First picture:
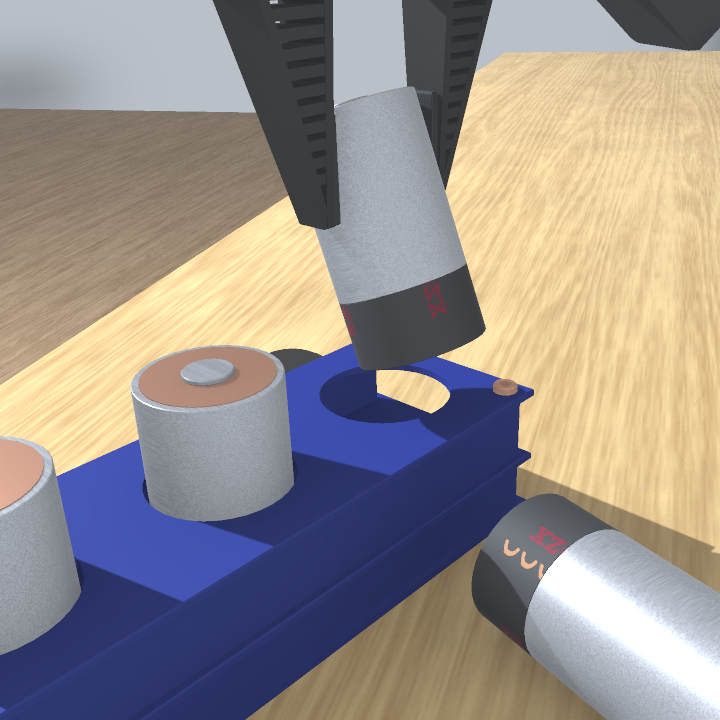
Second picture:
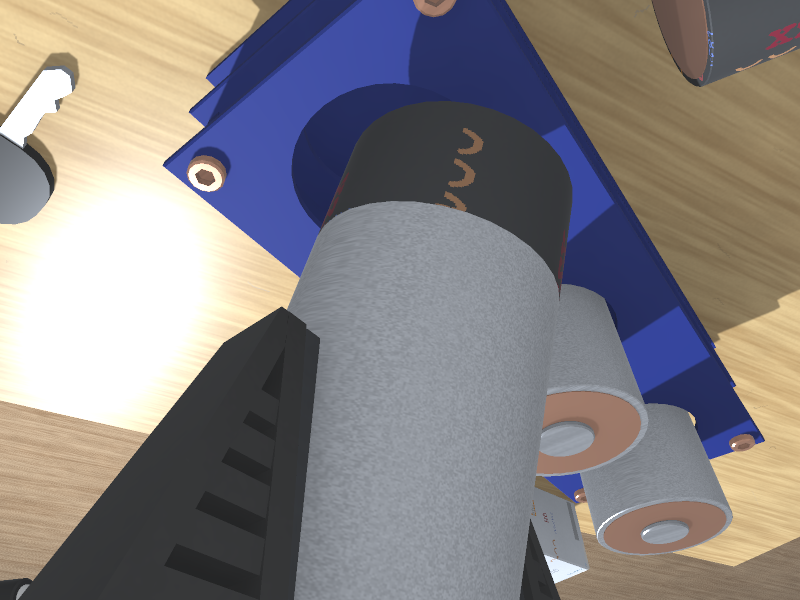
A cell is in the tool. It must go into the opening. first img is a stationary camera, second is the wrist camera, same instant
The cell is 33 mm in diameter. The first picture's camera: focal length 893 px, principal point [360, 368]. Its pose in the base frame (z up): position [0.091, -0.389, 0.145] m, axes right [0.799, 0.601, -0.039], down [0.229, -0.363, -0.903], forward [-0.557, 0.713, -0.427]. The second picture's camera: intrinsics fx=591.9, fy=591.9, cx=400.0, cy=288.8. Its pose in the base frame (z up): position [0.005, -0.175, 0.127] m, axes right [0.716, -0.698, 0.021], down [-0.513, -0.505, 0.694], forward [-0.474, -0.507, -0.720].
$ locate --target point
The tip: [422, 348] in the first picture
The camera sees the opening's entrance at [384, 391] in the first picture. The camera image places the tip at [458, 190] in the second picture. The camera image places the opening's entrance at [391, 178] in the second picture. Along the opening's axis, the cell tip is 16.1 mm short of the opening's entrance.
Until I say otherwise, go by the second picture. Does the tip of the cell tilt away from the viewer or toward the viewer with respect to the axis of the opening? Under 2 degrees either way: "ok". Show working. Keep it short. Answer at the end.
If it were straight, the cell would be seen about 35° from end-on
It's seen about 48° from end-on
Its tail end leans 48 - 35 = 13° away from the viewer, so its tip points toward the viewer
Answer: toward
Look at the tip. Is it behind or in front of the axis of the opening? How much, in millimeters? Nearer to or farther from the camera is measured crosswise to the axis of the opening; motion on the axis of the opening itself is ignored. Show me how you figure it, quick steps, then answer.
The second picture: tip at [458, 190], opening at [391, 178]
The first picture: tip at [422, 348], opening at [384, 391]
Let g be the gap along the axis, d the offset away from the second picture's camera, and s the offset to the right in the second picture
s ≈ 10.7 mm
In the second picture it looks 1.9 mm out along the axis: 0.55 g + 0.83 d - 0.08 s = 1.9
In the first picture it looks 10.6 mm out along the axis: 0.89 g - 0.12 d - 0.44 s = 10.6
Solving: g = 16.2 mm, d = -7.4 mm
Answer: in front, 7.4 mm
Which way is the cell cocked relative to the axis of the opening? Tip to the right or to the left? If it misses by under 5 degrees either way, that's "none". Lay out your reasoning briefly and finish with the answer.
Tip at [458, 190]
50 mm back along its center line: [363, 538]
If it were straight, that would be at [510, 515]
The difference has a component of 150.1 px to the left
At about 10.35 px/mm, that's 150.1 / 10.35 = 14.5 mm
Its tail end leans asin(14.5 / 50) = 17° that way, so its tip points to the right
Answer: right
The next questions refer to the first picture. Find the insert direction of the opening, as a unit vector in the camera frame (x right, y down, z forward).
[0.04, 0.90, 0.43]
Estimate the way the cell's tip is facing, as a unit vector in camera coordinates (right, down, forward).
[0.31, 0.93, 0.19]
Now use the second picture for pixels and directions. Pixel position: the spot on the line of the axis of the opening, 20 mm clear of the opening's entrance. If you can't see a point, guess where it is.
[392, 250]
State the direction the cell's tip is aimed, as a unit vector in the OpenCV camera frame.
[0.25, -0.82, 0.52]
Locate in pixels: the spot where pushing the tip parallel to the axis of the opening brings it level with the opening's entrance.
[449, 135]
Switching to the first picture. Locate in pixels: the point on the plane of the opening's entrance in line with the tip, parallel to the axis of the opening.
[423, 405]
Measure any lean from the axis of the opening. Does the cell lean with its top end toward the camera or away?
away
